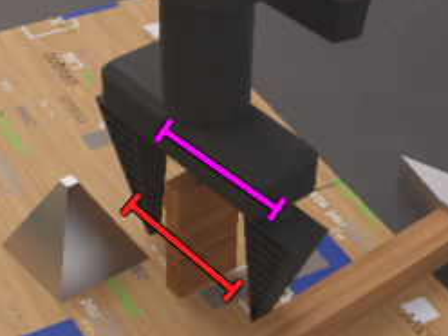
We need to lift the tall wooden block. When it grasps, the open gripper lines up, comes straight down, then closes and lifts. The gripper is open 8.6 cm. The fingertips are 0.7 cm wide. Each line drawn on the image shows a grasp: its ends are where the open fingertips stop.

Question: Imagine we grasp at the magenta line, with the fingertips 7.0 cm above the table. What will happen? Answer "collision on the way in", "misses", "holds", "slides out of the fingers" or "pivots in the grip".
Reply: holds
